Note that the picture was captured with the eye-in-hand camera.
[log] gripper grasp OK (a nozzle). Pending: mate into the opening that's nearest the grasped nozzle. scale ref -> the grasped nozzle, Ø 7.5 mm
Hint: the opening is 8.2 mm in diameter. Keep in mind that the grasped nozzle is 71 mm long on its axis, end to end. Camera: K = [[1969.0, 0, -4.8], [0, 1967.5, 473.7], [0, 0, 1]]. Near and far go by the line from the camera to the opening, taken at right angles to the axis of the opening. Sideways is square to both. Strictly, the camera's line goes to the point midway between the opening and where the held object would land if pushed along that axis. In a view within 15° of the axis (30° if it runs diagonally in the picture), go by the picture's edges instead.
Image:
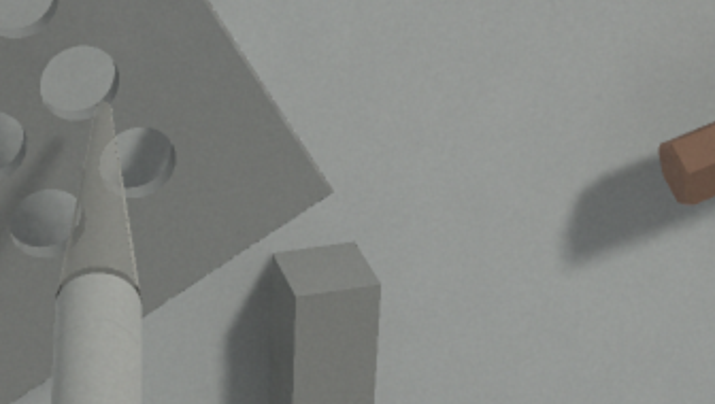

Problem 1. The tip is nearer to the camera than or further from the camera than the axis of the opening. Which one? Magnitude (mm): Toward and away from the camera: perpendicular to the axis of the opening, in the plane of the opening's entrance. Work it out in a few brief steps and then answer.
Tip at x=103, y=107, opening at x=79, y=83
Gap along the axis ≈ 5.7 mm
Pushed straight in, it lands at x=92, y=83
Its miss has a component of 5.3 px further from the camera
Scale that way ≈ 8.81 px/mm
Offset = 5.3 / 8.81 = 0.6 mm
=> 0.6 mm further

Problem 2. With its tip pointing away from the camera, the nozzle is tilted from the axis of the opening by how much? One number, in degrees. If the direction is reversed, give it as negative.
-2
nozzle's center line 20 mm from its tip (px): x=100, y=229
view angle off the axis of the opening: 27 deg
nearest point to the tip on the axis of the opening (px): x=90, y=107
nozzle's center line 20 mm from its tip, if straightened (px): x=147, y=202
